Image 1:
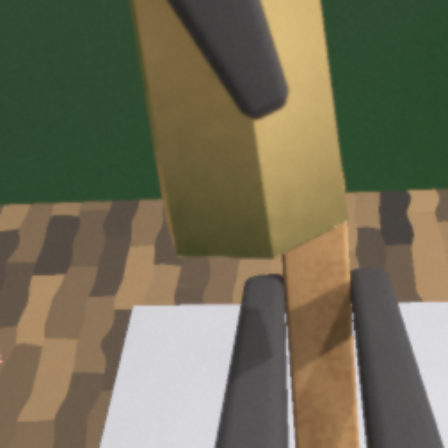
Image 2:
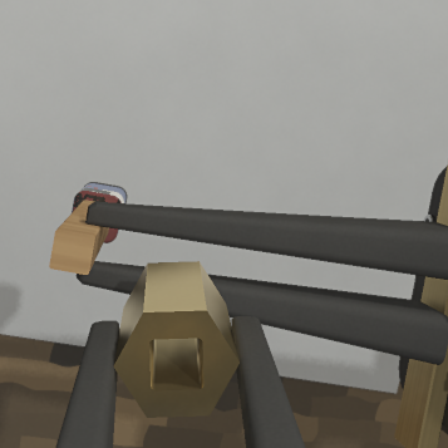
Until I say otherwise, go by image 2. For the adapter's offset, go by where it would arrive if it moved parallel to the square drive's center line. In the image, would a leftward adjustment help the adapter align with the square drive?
Yes
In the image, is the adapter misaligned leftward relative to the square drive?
No
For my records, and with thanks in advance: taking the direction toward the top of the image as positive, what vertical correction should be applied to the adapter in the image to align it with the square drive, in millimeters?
+11.4 mm
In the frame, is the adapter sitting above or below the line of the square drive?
Below
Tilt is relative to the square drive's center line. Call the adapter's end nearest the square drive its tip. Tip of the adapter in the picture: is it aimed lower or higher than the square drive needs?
higher
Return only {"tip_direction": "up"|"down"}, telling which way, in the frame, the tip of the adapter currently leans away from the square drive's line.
{"tip_direction": "up"}
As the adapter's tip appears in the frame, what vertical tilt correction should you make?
Tip tilted down
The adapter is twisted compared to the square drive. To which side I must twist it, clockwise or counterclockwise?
Clockwise
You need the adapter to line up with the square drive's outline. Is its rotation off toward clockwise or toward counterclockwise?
It's off toward counterclockwise.
